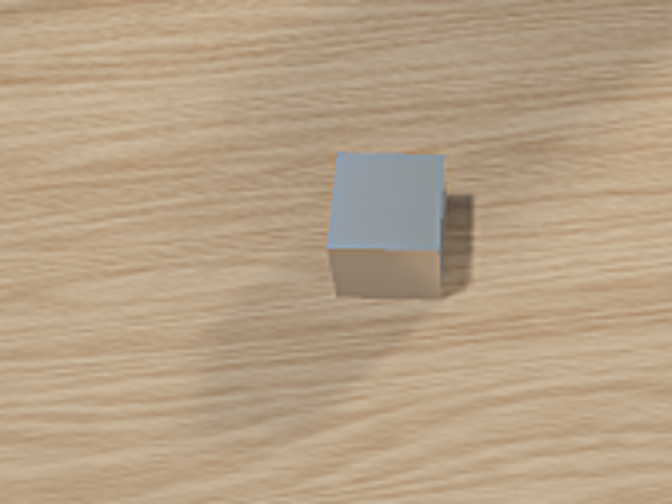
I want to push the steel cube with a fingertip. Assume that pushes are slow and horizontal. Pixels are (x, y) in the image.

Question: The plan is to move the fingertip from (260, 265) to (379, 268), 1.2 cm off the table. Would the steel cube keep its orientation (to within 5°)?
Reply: No.
